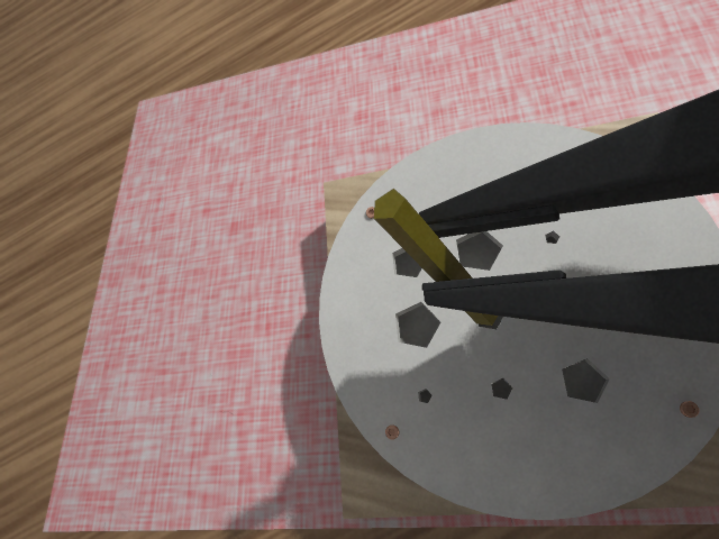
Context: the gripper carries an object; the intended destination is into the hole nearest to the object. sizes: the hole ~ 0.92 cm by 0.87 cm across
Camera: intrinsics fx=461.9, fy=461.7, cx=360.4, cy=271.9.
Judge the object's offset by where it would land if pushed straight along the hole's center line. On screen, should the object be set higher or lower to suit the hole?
higher
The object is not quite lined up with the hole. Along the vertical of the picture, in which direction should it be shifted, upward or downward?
Upward
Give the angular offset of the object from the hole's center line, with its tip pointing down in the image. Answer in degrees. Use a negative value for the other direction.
13
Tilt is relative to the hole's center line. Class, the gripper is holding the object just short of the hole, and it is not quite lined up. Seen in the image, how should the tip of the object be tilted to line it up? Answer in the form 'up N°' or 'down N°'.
up 13°
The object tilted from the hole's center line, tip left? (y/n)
no
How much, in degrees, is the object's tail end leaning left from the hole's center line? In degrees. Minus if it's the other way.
18
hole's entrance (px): (489, 315)
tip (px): (486, 314)
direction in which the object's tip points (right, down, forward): [0.55, 0.46, 0.70]
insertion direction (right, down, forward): [0.26, 0.29, 0.92]
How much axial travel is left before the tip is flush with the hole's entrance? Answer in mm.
Hard to tell from nearly end-on: roughly 2 to 19 mm. A look from the side would settle it.
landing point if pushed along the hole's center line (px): (487, 322)
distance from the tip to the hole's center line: 2.1 mm
